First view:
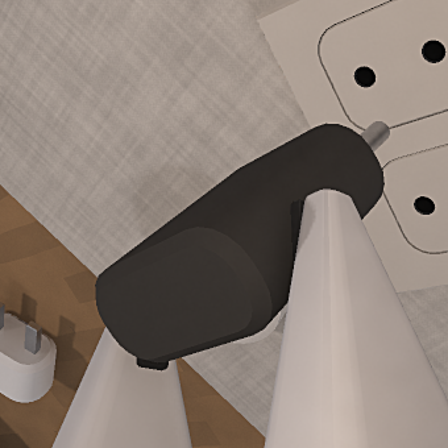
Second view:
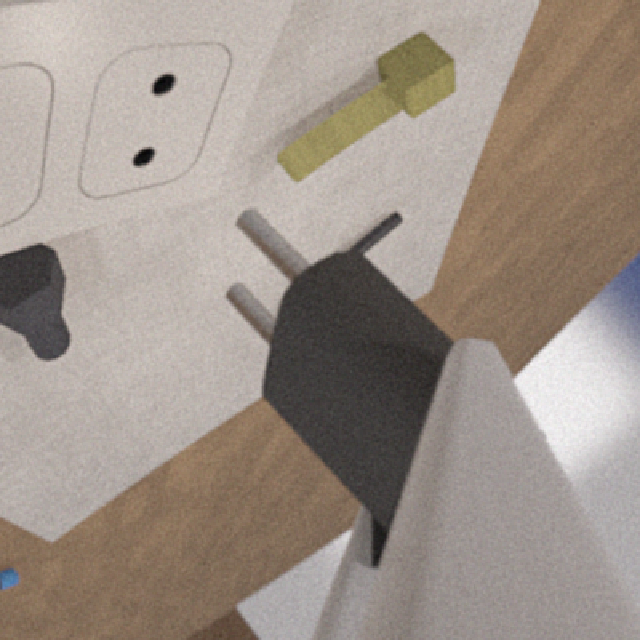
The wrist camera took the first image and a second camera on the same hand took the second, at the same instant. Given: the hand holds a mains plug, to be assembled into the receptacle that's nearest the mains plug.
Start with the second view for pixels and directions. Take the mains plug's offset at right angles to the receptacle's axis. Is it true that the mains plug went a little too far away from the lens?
No
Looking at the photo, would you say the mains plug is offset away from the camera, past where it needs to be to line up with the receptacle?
No
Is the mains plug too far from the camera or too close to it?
Too close to the camera, by 2.7 mm.
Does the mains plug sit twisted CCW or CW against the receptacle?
It sits twisted 9° CCW.
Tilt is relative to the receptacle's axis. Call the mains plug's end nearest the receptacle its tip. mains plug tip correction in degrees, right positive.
6
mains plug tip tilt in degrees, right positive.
-6
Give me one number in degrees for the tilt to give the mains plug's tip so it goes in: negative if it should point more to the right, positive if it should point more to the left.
-6°
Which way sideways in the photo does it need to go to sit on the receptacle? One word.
right
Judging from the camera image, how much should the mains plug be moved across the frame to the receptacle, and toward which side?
1.8 mm toward the right
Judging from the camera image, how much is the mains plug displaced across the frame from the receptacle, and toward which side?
1.8 mm toward the left
